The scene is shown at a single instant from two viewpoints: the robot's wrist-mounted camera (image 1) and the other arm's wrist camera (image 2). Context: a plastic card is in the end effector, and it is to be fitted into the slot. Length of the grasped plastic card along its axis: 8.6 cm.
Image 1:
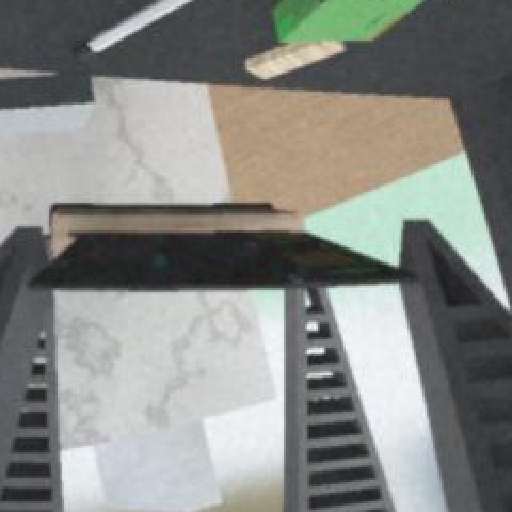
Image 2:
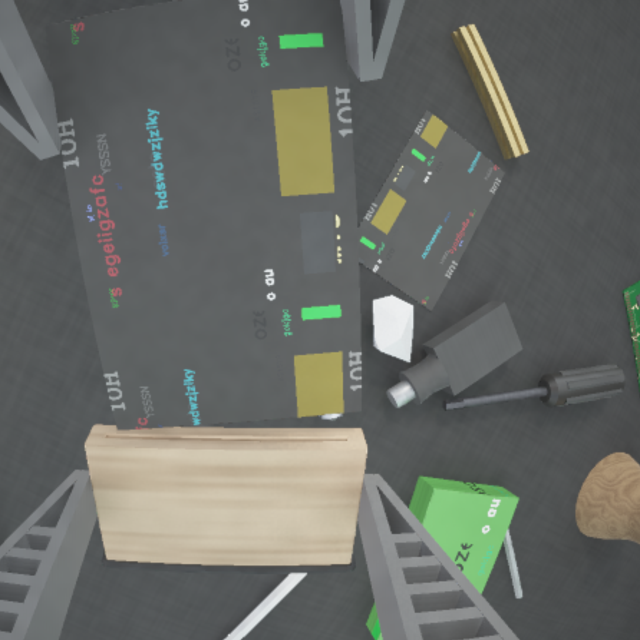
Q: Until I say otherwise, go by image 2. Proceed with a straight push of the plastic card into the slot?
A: Not yet. Tilt the plastic card's back end 6 deg right, pivoting on its tip. Move the plastic card 3 mm left. Then push it straight in.
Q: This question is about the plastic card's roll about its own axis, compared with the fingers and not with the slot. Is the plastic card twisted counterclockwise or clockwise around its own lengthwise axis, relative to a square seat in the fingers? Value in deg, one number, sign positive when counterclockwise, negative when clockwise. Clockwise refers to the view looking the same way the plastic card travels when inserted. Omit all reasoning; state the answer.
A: -1
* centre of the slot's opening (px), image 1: (181, 234)
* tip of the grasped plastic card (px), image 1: (195, 235)
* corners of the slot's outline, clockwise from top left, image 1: (73, 231), (285, 229), (285, 234), (73, 236)
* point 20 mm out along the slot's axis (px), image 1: (194, 240)
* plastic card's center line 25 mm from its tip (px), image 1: (202, 245)
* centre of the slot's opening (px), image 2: (225, 438)
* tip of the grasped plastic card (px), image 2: (237, 421)
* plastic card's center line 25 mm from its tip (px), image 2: (224, 313)
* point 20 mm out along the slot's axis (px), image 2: (223, 356)
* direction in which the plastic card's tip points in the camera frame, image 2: [0.09, 0.91, 0.40]
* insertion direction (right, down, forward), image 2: [-0.01, 0.92, 0.40]
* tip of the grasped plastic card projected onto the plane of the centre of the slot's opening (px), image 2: (237, 438)
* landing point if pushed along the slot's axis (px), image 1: (193, 233)
